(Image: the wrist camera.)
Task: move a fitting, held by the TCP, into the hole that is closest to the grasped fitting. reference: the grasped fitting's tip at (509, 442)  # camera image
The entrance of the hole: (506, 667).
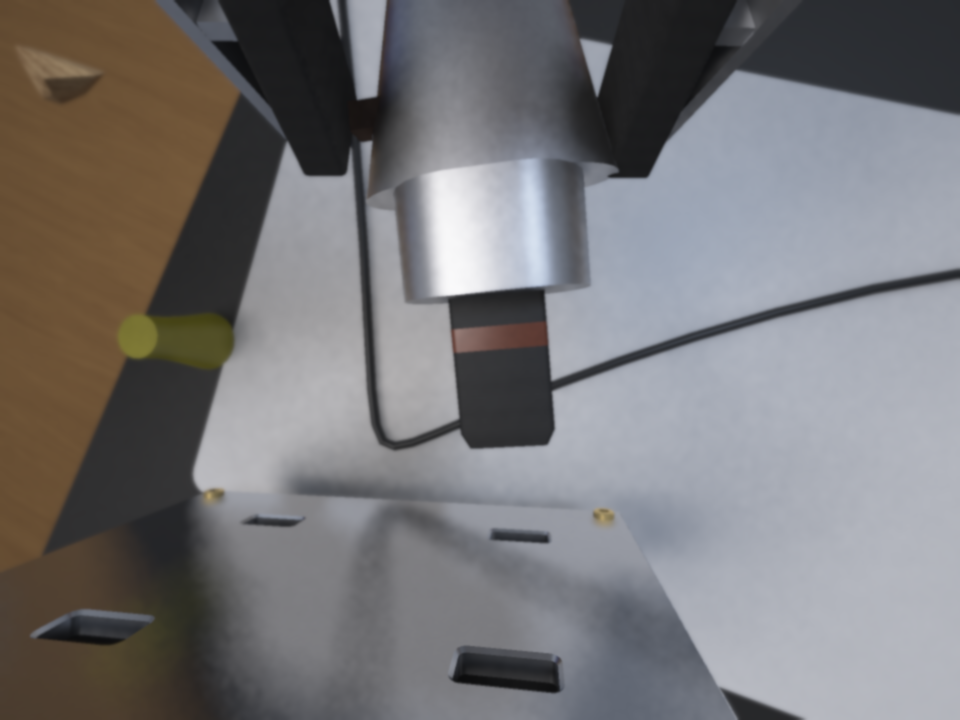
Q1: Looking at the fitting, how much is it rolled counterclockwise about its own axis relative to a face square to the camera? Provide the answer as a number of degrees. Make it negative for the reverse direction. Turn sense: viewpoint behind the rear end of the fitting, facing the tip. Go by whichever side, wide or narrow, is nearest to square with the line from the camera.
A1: -5
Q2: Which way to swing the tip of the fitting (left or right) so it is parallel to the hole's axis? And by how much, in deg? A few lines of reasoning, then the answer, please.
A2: Tip at (509, 442)
50 mm back along its center line: (480, 95)
If it were straight, that would be at (513, 110)
The difference has a component of 32.2 px left
At about 6.87 px/mm, that's 32.2 / 6.87 = 4.7 mm
Its rear end leans asin(4.7 / 50) = 5° that way, so its tip points right
Answer: Left, 5 deg
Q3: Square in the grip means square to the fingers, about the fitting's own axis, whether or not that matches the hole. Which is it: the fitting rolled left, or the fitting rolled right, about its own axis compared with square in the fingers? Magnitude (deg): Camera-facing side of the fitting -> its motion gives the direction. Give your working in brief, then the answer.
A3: Across its tip, its midline runs from (471, 444) to (548, 440)
Square in the fingers, that would run from (471, 446) to (547, 439)
So it's rolled about 8° left
Answer: Left, 8 deg
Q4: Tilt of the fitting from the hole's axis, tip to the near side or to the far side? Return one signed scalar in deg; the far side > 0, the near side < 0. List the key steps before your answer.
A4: If it were straight, the fitting would be seen about 80° from end-on
It's seen about 74° from end-on
Its rear end leans 80 - 74 = 6° to the near side, so its tip points to the far side
Answer: 6
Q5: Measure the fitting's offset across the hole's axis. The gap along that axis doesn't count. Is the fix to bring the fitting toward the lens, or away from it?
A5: Toward the lens, 4.1 mm.
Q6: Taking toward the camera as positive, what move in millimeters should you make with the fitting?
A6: 4.1 mm
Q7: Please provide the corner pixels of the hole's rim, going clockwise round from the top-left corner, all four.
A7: (459, 647), (557, 656), (560, 690), (450, 679)
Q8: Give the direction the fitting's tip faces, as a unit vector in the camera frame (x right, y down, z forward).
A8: [0.09, 0.99, 0.08]
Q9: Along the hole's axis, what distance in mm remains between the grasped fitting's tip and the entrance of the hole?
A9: 30.6 mm
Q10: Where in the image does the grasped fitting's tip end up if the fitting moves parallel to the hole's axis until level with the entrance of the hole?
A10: (507, 648)
